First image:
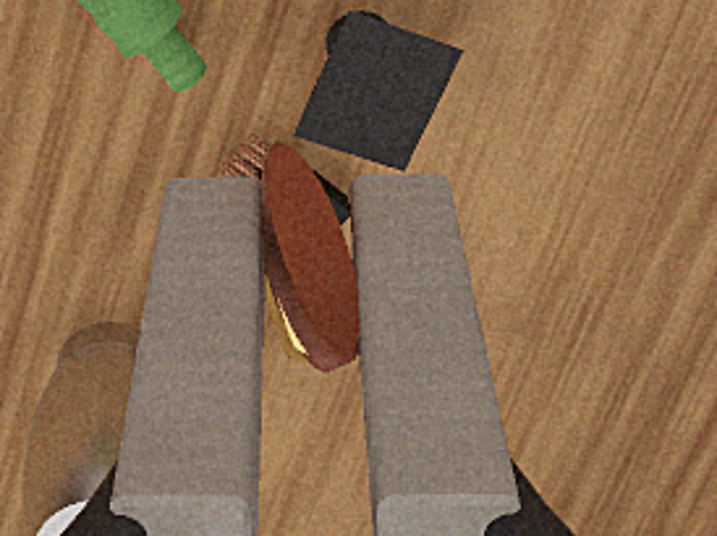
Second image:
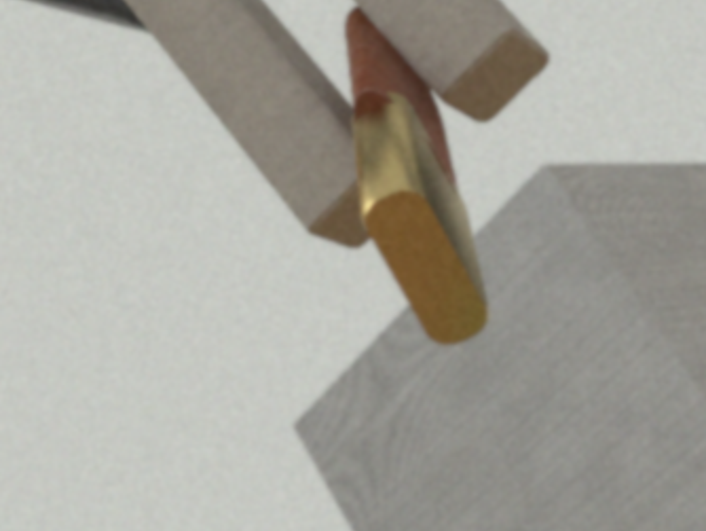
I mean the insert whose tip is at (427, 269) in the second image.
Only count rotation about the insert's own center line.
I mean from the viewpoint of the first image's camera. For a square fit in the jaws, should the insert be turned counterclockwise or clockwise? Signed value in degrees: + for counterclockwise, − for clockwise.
-18
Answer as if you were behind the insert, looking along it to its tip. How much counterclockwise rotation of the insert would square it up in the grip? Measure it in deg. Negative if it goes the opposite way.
-18
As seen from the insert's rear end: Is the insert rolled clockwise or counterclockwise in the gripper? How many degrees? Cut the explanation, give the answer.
counterclockwise, 18°
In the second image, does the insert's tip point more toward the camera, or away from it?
toward
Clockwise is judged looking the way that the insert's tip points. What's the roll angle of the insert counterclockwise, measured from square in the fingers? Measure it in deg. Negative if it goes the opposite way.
18
